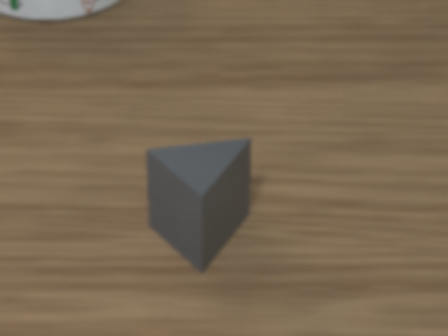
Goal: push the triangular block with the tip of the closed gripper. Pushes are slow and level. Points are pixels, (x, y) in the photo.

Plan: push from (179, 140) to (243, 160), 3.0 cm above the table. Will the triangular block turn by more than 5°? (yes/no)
yes
